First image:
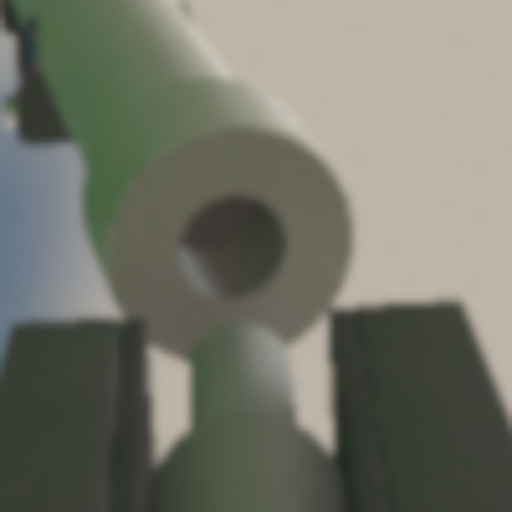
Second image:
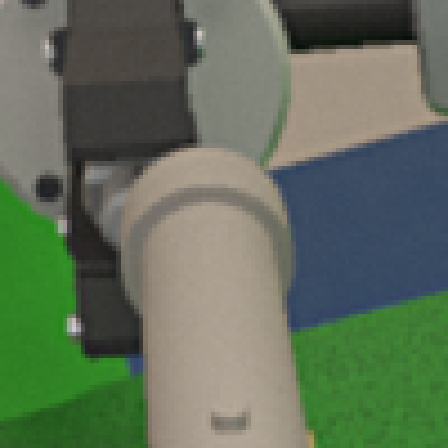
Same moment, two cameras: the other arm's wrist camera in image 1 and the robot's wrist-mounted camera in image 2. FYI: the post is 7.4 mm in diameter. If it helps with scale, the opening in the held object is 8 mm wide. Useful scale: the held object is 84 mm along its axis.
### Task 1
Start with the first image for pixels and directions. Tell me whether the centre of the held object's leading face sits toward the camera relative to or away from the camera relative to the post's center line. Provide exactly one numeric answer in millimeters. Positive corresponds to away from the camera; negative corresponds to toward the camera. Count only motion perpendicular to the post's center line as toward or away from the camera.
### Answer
-8.0
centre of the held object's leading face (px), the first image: [233, 247]
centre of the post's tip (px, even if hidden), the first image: [239, 363]
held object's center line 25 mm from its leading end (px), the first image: [163, 130]
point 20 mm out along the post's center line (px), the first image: [233, 247]
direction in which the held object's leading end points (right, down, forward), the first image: [0.20, 0.19, -0.96]
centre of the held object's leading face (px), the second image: [203, 222]
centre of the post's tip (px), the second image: [132, 223]
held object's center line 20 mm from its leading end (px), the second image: [212, 304]
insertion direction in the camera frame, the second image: [-0.05, -0.11, 0.99]
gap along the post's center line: 2.1 mm
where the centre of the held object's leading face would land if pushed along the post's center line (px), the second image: [202, 218]
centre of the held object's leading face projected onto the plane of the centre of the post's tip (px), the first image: [233, 259]

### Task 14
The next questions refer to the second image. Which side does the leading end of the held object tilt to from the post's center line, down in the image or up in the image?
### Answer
up

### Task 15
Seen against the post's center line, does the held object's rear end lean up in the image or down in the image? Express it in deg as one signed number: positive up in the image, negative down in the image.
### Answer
-12
